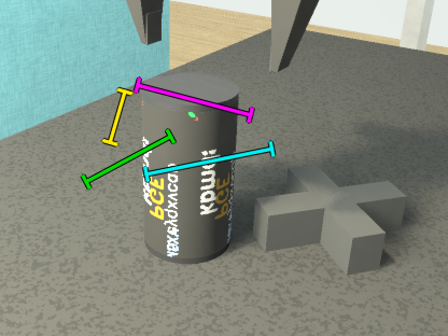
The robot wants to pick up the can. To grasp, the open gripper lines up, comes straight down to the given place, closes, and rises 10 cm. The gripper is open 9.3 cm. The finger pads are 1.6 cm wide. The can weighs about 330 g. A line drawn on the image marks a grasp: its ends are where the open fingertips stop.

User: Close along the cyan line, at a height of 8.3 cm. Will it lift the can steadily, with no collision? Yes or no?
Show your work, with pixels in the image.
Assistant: Open fingertips: (146, 174) and (271, 148)
Way in: clear.
The fingers overlap it by 3.9 cm from their tips.
They meet a corner or a slope.
That's too steep for friction to hold.
Answer: No
